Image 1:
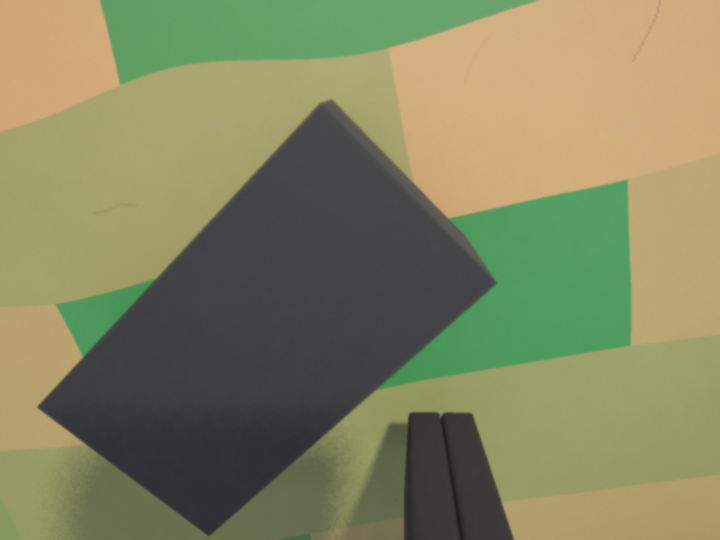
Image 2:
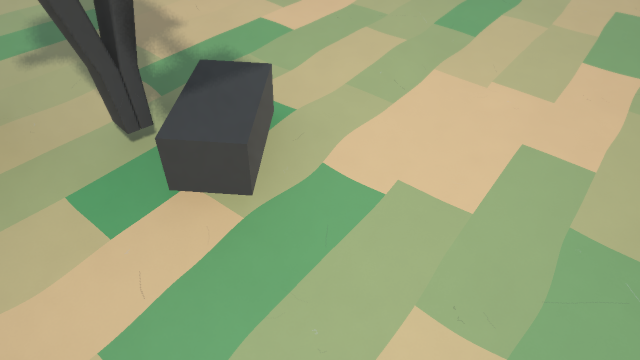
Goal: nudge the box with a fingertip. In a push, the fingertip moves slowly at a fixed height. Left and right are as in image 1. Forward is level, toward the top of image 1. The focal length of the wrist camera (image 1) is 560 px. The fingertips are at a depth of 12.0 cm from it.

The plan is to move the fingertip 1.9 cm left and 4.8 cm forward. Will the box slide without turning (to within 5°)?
No

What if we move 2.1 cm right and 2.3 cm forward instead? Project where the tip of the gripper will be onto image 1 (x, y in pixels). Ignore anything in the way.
(547, 352)
